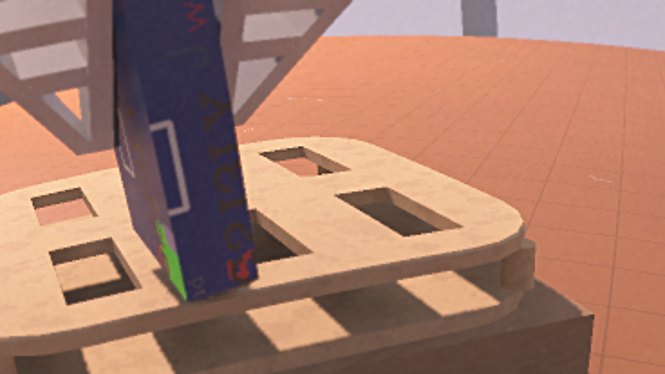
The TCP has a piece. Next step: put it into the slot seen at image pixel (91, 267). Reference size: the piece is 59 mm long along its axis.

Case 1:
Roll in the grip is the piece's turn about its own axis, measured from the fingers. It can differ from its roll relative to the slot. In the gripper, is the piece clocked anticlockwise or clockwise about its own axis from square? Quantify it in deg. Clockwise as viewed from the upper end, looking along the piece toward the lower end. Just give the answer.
0°
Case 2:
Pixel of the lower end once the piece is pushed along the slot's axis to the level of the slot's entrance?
(194, 277)
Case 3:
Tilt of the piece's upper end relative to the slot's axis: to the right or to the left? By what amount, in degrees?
left, 3°
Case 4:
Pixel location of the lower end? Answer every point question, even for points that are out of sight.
(192, 257)
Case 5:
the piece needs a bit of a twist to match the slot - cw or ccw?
cw
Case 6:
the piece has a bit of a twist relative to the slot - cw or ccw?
ccw
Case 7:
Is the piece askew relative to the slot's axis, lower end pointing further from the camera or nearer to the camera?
further
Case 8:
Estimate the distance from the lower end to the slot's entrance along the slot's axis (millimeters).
3 mm
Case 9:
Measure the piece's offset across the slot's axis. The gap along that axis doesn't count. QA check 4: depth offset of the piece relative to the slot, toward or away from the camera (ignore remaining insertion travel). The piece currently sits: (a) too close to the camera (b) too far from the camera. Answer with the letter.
a
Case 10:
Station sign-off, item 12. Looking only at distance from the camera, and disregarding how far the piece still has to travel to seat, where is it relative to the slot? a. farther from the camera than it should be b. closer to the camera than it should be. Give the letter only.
b
